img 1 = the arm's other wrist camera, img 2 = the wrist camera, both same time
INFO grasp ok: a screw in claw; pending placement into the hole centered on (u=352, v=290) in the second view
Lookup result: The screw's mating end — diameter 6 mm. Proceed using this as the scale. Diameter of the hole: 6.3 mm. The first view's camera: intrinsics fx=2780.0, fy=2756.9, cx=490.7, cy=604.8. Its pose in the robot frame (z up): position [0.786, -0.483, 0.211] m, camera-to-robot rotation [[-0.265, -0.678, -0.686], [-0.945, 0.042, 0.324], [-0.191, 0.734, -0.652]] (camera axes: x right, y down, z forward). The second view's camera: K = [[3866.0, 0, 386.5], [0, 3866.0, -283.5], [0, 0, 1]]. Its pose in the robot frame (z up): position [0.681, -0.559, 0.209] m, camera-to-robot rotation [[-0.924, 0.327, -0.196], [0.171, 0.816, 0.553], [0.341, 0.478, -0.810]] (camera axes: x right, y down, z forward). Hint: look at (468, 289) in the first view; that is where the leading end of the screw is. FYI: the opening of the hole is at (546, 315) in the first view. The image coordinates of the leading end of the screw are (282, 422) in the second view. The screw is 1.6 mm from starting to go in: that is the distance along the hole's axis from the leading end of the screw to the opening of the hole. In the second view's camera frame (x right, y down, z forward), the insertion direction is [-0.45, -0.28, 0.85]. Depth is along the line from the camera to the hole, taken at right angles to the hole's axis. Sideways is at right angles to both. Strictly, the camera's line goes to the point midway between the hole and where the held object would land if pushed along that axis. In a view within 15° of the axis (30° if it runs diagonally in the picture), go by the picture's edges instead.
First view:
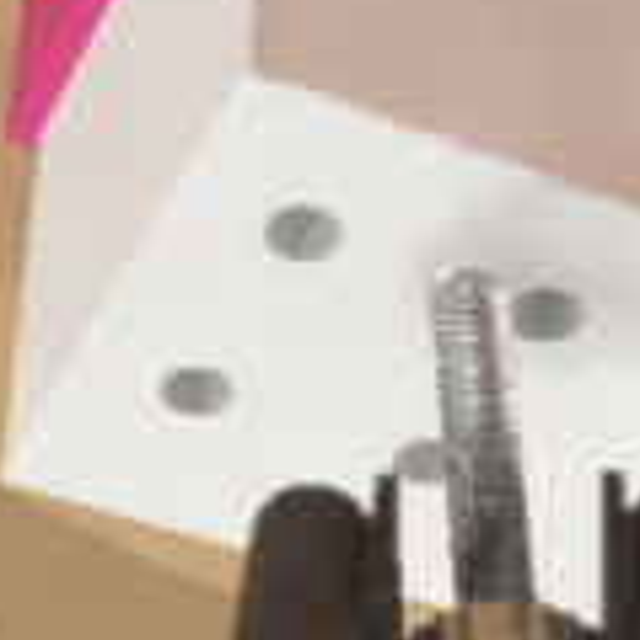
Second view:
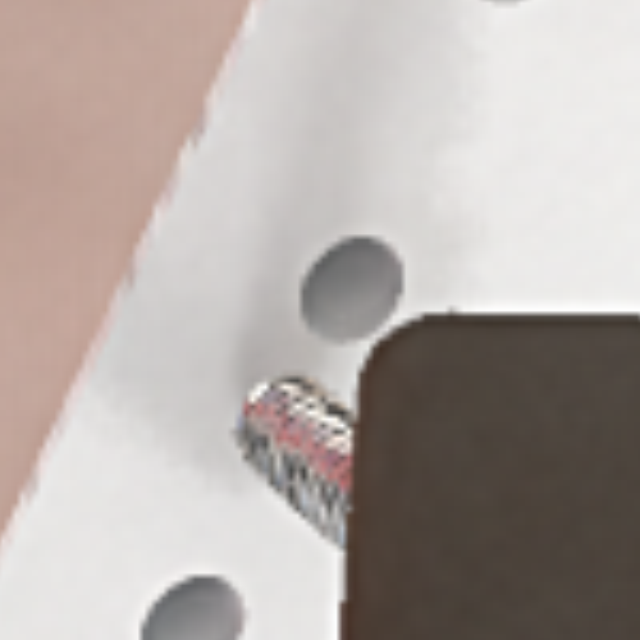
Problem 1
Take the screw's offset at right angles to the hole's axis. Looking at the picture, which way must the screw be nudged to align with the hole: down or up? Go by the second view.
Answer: Up
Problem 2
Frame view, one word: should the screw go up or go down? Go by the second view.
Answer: up
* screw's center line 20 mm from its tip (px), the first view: (486, 495)
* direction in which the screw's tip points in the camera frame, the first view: [-0.07, -0.81, 0.58]
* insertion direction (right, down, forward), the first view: [-0.01, -0.81, 0.58]
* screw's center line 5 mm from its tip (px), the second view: (322, 458)
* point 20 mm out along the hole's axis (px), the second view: (529, 454)
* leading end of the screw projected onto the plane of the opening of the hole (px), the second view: (269, 409)
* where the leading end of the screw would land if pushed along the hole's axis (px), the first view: (468, 273)
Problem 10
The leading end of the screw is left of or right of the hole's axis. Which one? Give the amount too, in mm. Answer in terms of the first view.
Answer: 6.0 mm left
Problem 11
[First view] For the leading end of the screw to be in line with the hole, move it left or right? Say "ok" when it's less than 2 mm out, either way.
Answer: right
